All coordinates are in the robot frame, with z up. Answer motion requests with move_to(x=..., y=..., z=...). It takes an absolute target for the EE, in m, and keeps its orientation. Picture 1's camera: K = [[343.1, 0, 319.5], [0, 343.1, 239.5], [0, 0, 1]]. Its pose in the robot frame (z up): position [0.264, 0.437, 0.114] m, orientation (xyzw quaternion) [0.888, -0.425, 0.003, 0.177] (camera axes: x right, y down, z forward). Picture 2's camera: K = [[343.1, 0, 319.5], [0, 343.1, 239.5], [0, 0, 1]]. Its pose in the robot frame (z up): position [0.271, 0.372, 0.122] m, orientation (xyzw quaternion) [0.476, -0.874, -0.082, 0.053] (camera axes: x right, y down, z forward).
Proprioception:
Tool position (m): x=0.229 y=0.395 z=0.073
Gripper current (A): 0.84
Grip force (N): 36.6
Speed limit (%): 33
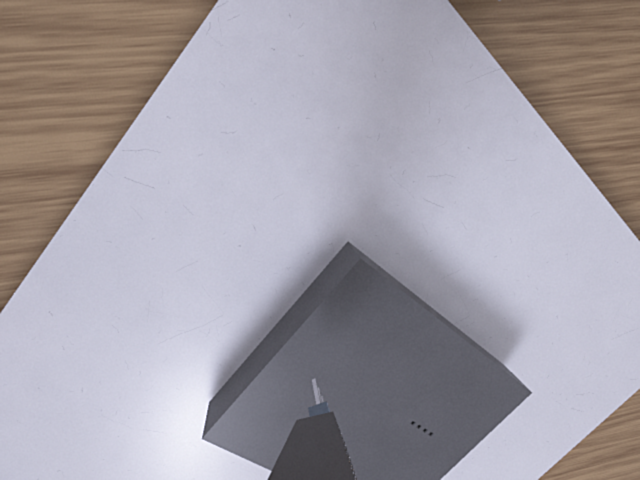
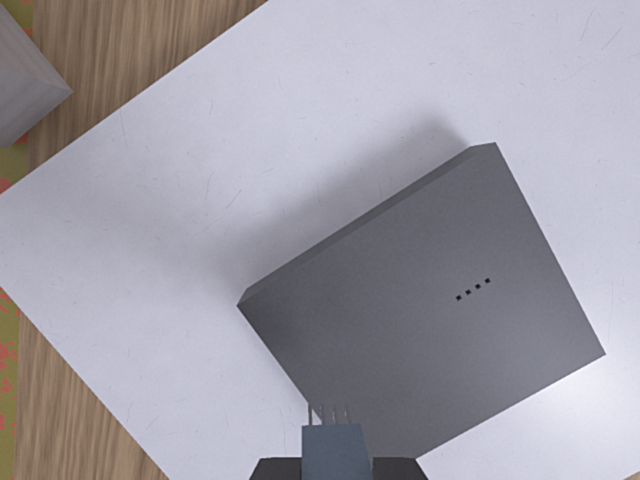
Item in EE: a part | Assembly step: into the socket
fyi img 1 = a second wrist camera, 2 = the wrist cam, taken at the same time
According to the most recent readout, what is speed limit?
33%
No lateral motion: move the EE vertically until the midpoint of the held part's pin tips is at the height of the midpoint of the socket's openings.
move_to(x=0.229, y=0.395, z=0.062)
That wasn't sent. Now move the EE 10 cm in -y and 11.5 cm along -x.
move_to(x=0.114, y=0.295, z=0.073)
